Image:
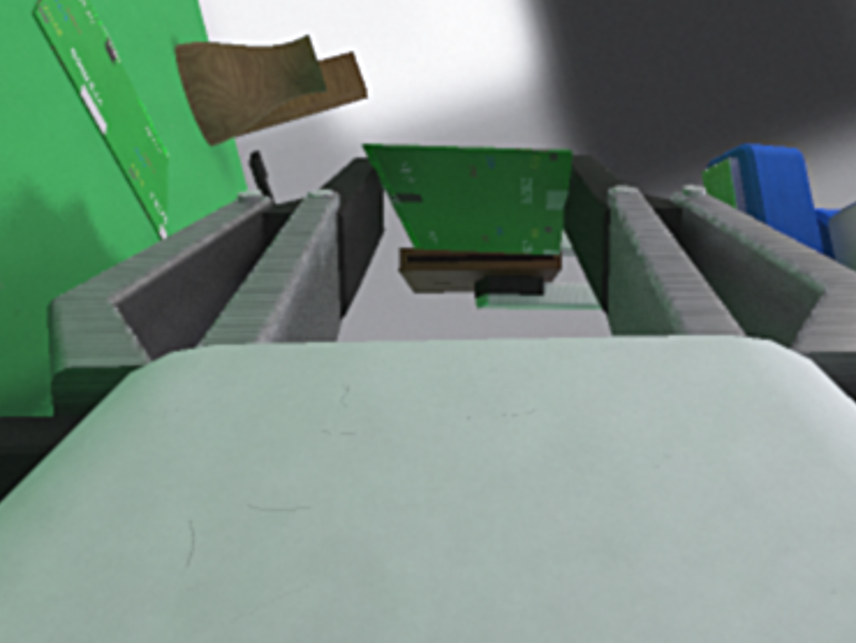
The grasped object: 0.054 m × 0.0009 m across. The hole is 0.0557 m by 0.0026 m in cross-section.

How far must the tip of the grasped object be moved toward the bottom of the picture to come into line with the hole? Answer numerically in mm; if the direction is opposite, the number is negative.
1.3
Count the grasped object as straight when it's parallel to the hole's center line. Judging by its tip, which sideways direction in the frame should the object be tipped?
Left
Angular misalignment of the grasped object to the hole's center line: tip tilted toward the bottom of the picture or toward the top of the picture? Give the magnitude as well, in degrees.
down, 7°
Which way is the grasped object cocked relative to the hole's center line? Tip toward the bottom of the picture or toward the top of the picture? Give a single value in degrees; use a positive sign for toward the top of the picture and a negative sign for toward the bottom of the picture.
-7
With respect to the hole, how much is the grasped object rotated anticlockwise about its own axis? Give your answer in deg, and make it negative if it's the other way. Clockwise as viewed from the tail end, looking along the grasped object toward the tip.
-4
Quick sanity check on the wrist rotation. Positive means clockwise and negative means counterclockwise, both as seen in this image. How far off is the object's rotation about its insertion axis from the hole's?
4°
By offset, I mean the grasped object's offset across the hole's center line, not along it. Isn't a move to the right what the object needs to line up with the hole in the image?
No
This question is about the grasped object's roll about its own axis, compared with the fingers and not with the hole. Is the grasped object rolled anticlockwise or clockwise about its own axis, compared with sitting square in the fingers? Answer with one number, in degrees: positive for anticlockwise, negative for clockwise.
-5
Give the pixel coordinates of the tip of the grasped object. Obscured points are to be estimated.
[486, 250]
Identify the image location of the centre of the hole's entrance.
[480, 258]
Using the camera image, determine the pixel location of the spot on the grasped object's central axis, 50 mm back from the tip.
[476, 200]
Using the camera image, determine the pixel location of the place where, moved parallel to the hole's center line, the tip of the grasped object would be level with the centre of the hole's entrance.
[486, 254]
